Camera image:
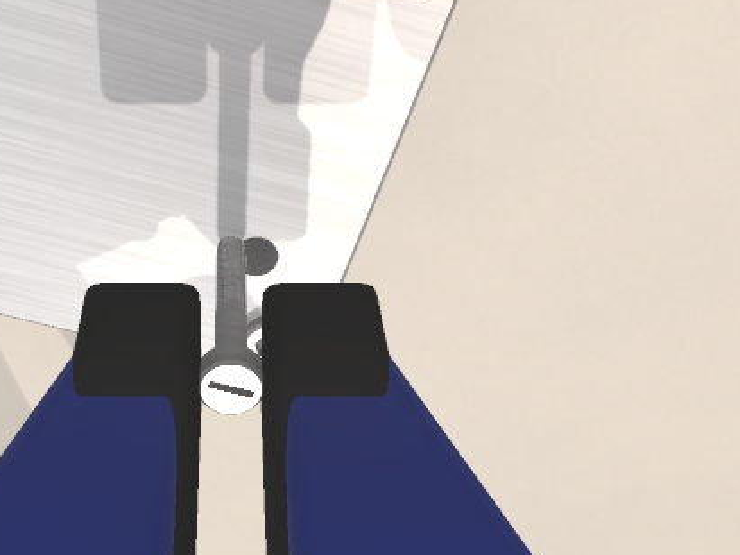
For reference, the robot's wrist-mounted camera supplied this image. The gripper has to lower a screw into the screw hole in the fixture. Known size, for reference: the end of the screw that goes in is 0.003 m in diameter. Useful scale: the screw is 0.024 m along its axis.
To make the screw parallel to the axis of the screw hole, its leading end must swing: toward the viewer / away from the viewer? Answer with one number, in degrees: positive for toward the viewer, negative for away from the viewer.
0
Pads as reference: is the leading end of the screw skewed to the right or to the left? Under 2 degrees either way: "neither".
neither
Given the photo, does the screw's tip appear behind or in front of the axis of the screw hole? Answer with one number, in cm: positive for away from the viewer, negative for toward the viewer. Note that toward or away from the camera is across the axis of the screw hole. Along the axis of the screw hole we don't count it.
-0.17
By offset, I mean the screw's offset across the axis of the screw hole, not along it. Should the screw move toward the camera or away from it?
away
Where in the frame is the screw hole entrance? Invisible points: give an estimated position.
(255, 256)
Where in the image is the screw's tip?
(231, 248)
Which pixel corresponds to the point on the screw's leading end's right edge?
(245, 248)
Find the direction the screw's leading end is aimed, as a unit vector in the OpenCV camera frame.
[0.00, -0.58, 0.82]
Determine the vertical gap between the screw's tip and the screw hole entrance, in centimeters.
0.11
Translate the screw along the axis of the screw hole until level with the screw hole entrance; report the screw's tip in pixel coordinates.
(231, 242)
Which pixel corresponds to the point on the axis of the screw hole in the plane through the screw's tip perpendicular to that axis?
(256, 262)
